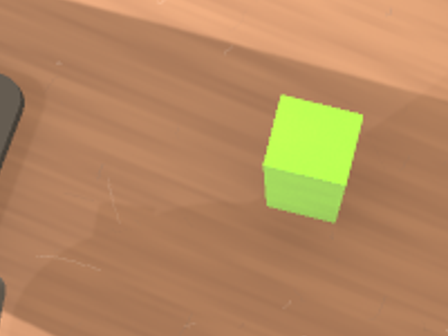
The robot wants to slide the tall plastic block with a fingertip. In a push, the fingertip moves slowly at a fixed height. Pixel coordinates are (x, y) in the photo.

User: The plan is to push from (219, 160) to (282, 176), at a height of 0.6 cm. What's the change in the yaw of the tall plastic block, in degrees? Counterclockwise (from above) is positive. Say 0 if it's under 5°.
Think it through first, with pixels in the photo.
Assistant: In the photo, it goes mostly right.
The center of mass is at (310, 164). Projected to the push's height, it's at (308, 183).
The push's line passes through the center of mass.
Pushing right, through the center of mass, slides it with almost no turn.
Answer: 0
